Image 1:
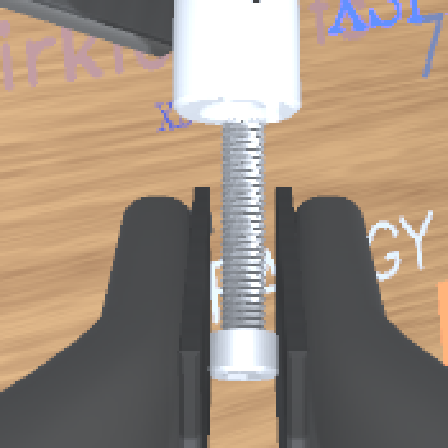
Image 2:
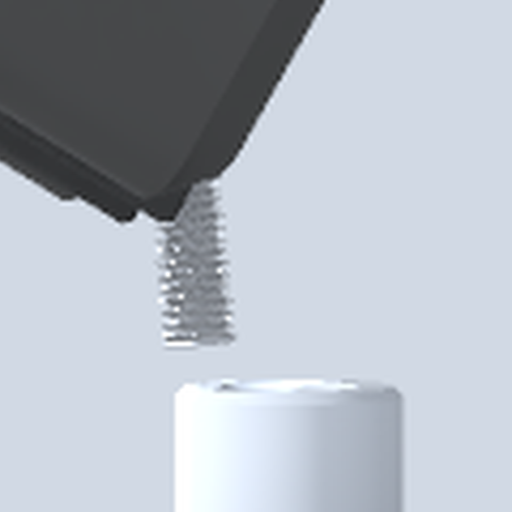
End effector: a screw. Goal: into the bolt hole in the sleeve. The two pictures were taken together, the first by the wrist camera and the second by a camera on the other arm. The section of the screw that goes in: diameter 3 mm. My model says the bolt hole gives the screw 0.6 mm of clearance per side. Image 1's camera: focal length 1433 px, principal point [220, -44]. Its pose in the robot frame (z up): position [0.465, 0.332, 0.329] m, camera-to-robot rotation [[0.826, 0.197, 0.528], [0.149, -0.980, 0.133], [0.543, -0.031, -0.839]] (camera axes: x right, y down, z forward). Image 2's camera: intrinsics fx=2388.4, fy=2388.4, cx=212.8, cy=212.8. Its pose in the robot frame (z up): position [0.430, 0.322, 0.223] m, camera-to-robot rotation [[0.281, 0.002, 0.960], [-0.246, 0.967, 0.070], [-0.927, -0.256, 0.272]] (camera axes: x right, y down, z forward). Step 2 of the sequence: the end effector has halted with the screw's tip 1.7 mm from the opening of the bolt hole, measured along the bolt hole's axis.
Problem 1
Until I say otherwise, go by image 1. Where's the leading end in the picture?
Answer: [243, 123]

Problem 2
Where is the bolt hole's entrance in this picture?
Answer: [236, 112]

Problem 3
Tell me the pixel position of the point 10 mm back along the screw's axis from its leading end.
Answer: [243, 271]

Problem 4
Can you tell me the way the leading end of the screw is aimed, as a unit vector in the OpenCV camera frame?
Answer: [0.01, -0.90, 0.43]

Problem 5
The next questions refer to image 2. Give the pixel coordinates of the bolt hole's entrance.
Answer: [288, 385]

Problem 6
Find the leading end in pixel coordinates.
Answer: [199, 343]

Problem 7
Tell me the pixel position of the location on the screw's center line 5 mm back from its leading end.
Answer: [188, 216]

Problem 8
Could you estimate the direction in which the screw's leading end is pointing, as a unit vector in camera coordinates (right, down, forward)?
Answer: [0.08, 1.00, 0.03]

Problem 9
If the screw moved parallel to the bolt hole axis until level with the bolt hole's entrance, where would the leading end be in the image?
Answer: [199, 387]

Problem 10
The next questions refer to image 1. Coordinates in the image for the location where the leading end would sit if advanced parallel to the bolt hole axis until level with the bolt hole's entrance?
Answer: [243, 99]

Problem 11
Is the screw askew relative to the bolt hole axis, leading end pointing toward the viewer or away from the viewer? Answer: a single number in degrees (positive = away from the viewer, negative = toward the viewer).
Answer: 5

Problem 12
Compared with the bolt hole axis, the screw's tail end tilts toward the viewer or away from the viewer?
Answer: Toward

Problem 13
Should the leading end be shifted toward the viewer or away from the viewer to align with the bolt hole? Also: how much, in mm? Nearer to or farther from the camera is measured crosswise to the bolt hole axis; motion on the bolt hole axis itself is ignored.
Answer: Away, 3.5 mm

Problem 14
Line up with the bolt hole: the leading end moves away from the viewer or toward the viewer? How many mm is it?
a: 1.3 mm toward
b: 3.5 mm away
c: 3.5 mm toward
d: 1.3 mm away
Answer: b

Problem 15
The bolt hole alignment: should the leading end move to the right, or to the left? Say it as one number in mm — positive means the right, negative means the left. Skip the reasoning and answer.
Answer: -0.5
